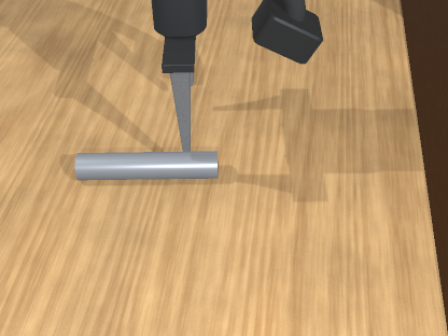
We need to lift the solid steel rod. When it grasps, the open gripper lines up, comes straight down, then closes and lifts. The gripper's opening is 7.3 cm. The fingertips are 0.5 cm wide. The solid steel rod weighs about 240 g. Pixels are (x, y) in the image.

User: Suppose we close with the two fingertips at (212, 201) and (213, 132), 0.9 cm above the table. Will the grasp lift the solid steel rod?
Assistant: Yes.
